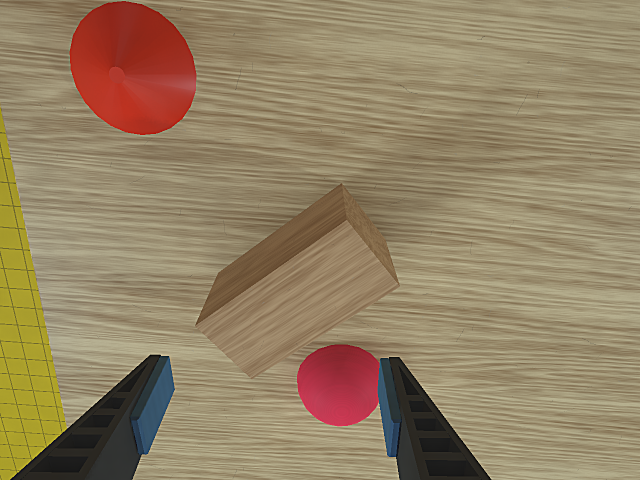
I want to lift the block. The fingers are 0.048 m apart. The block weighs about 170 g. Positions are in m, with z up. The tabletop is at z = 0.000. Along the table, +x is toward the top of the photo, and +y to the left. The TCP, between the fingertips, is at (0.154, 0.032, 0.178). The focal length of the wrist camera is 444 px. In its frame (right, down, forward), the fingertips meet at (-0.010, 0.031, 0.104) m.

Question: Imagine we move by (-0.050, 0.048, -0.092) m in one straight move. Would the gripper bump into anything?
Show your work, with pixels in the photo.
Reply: Path of the gripper's tip: (275, 373) to (196, 321)
Height above the table: 0.178 m to 0.085 m
Nothing is in the way.
Answer: No.

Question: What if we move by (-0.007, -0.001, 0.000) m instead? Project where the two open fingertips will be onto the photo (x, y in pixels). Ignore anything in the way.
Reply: (181, 393) and (382, 395)

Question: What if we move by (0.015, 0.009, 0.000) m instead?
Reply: (120, 318) and (339, 321)
